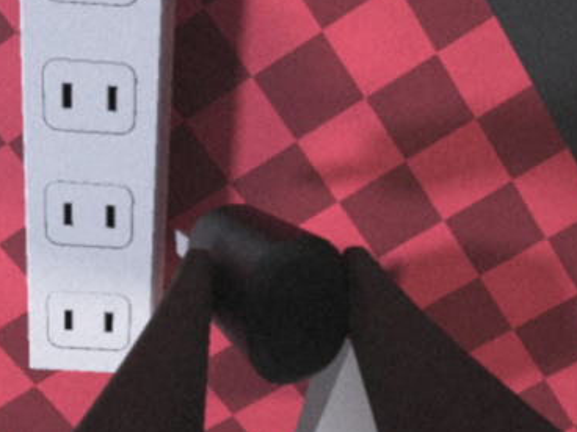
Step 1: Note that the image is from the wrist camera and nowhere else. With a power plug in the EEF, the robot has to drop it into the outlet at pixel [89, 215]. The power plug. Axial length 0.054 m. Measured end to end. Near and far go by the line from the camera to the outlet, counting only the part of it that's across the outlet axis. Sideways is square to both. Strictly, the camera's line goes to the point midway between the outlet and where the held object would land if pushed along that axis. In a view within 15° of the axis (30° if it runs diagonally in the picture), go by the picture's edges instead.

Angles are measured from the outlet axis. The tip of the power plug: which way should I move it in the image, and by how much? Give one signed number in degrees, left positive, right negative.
-18°
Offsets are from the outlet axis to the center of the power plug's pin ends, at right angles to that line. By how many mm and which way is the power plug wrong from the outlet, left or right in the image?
32.3 mm right
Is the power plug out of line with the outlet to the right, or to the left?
right
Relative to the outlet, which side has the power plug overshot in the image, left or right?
Right
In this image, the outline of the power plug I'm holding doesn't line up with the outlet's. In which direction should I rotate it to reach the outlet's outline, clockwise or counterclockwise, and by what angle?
Clockwise, 5°.
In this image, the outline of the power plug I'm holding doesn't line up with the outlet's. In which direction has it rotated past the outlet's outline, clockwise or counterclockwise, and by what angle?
Counterclockwise, 5°.
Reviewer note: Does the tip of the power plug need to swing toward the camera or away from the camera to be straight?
The tip needs to swing 23° toward the camera.
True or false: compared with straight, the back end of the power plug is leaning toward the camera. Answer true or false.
true
